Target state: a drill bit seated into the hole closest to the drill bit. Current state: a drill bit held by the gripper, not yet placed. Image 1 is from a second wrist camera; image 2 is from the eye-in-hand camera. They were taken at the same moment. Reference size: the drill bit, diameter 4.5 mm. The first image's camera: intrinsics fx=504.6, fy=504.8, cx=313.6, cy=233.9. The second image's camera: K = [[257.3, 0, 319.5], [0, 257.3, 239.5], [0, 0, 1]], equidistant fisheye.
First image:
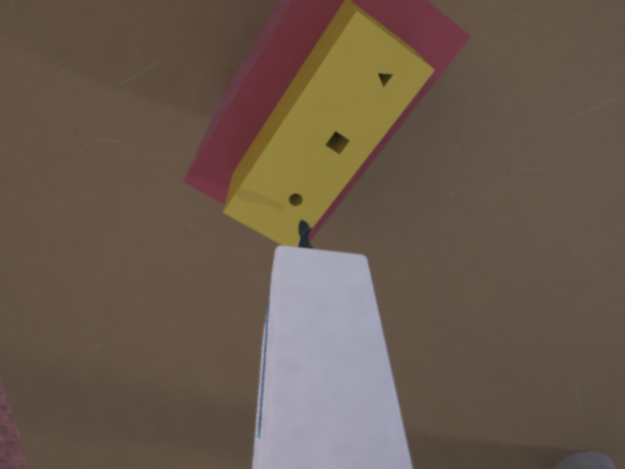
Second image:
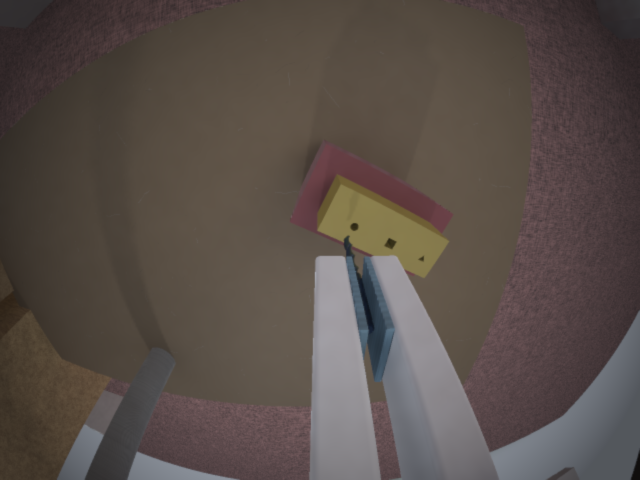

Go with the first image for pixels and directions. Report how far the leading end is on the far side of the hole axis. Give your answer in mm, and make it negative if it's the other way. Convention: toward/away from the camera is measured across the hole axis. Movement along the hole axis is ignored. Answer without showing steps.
5
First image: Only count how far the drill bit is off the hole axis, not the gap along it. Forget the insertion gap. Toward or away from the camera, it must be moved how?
Toward the camera
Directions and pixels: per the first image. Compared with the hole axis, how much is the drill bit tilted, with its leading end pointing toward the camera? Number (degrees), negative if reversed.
0
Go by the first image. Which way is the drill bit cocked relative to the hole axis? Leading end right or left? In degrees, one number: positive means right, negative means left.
0
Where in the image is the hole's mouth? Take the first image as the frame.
[295, 199]
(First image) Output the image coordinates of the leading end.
[305, 224]
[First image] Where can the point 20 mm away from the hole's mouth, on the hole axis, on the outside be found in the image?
[295, 230]
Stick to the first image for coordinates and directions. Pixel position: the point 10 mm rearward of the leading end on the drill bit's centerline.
[305, 240]
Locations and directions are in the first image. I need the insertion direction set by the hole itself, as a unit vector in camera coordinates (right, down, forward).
[-0.03, -0.51, 0.86]
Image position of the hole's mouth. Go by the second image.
[354, 226]
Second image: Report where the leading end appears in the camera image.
[346, 238]
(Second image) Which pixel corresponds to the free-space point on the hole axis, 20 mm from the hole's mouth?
[359, 241]
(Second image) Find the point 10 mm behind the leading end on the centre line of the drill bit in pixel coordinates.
[348, 246]
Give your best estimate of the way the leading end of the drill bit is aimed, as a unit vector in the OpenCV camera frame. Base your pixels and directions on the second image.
[0.00, -0.40, 0.91]
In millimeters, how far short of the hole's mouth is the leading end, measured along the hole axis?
7 mm
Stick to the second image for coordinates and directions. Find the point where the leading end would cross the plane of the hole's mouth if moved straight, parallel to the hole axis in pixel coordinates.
[345, 233]
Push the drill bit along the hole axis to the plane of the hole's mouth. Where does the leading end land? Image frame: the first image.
[304, 213]
